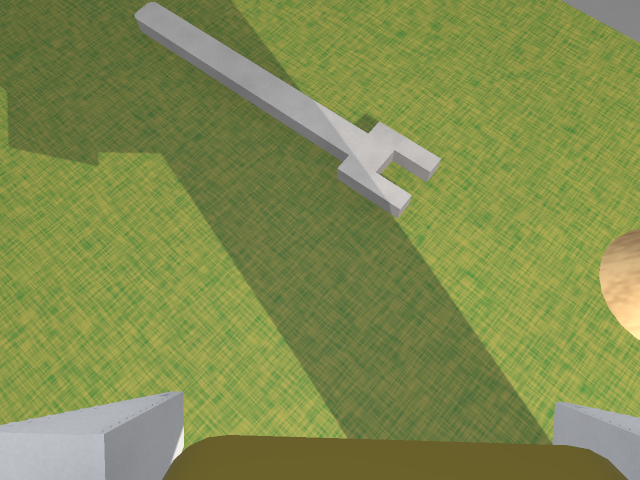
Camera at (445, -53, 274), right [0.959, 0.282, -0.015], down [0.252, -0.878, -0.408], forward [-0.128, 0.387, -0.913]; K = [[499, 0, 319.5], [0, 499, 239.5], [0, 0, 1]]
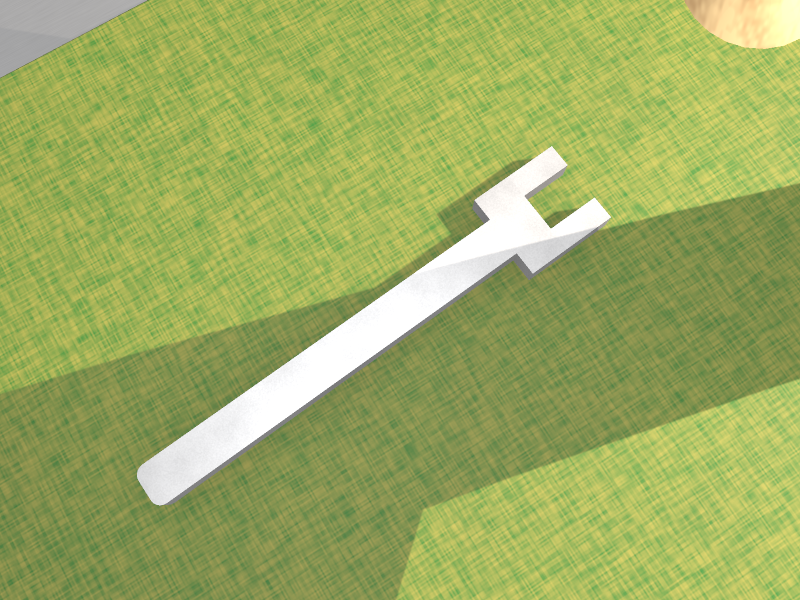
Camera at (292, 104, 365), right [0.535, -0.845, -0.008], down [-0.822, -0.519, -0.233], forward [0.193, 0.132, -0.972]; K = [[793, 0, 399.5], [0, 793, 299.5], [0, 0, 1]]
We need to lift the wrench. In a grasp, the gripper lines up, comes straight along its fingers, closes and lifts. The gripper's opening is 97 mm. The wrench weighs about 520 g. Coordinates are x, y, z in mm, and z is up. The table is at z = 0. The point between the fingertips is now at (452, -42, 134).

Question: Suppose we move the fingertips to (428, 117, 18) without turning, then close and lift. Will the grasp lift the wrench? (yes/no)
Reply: no

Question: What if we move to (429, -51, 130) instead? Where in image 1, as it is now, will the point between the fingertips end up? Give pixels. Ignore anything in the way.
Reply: (271, 434)

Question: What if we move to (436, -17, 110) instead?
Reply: (332, 339)
